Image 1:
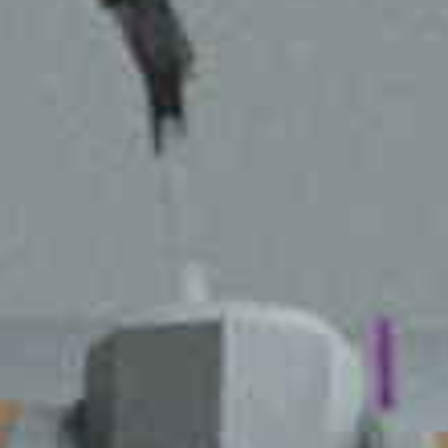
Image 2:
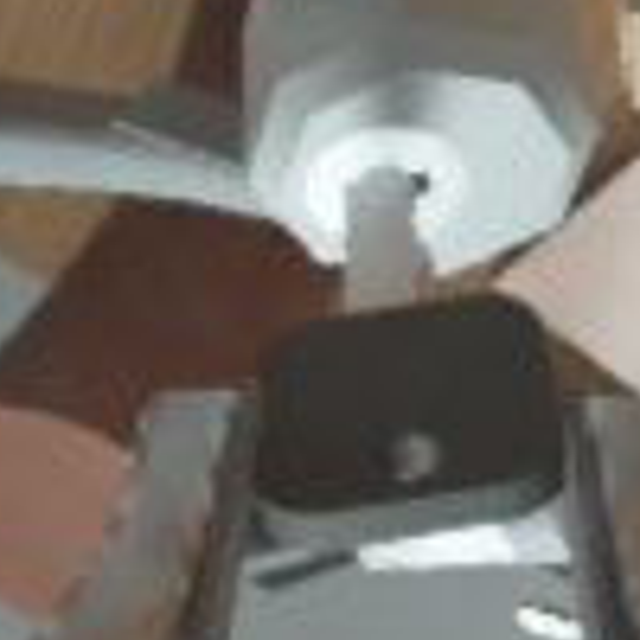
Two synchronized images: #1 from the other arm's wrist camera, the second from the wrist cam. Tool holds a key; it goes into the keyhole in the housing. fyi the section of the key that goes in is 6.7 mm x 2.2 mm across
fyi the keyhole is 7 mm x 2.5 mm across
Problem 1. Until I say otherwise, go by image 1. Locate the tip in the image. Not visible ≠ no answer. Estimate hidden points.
(196, 301)
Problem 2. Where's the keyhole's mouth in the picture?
(229, 323)
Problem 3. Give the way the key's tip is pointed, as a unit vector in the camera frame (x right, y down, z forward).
[0.16, 0.96, -0.23]
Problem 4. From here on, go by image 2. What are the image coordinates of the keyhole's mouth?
(387, 188)
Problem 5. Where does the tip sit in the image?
(384, 176)
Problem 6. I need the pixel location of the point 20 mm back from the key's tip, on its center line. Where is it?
(399, 335)
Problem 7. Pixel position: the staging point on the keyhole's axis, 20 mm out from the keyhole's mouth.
(408, 380)
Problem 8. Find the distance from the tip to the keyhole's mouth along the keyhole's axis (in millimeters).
2.2 mm
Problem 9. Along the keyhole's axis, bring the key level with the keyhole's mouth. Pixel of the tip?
(382, 156)
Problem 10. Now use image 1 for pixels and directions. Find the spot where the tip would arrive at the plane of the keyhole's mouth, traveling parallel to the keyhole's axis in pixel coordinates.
(195, 322)
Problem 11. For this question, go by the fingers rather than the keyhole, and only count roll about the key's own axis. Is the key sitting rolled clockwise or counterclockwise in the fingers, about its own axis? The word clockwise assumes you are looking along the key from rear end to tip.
Counterclockwise
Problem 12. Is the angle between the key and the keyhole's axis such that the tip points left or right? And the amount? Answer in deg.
Right, 11 degrees
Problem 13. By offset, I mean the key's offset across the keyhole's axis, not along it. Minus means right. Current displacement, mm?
3.4 mm
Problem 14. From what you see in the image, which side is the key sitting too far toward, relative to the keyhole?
The left
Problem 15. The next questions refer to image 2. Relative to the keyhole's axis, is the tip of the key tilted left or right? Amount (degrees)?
Right, 1 degree
